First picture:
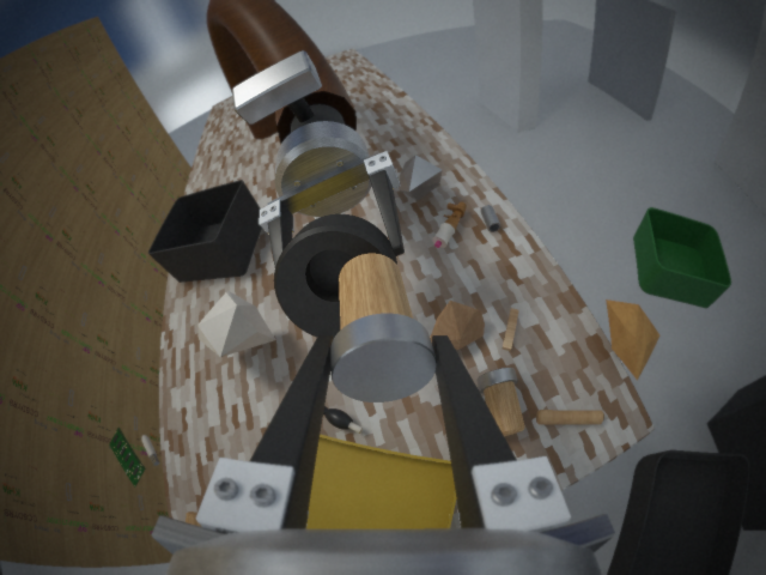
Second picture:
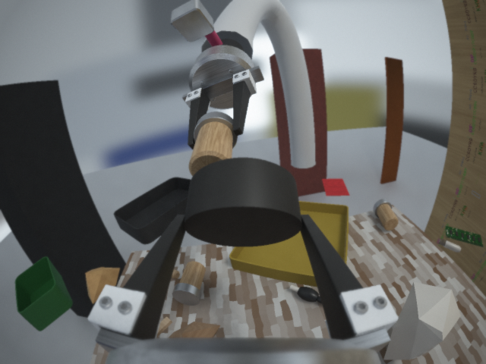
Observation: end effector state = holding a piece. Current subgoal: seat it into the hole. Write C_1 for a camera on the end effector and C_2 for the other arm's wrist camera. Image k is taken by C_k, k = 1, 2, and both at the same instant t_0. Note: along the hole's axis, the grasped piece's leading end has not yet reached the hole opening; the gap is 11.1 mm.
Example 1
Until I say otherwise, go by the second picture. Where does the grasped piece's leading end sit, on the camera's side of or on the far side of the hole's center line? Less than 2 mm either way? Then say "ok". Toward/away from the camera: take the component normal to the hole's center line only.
Far side
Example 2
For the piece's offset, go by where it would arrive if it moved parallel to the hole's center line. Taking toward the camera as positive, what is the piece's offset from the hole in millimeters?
-5 mm
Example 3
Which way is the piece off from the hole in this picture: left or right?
left
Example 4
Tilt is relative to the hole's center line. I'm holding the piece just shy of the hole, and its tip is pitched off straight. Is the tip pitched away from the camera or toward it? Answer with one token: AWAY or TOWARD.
TOWARD
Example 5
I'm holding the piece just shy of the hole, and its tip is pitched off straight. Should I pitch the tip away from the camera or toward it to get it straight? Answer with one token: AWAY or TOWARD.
AWAY
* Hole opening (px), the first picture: (333, 276)
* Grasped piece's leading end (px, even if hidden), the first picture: (369, 277)
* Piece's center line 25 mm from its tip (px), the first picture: (375, 314)
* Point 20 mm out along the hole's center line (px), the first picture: (327, 294)
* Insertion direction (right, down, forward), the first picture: [0.00, -0.42, 0.91]
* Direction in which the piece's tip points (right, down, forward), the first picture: [-0.12, -0.62, 0.77]
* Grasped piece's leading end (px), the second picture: (209, 170)
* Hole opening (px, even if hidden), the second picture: (238, 182)
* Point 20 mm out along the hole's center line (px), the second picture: (239, 156)
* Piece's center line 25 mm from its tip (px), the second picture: (213, 149)
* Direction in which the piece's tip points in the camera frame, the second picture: [0.02, 0.67, -0.74]
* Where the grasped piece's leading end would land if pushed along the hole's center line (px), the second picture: (208, 185)
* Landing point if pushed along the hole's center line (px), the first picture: (370, 268)
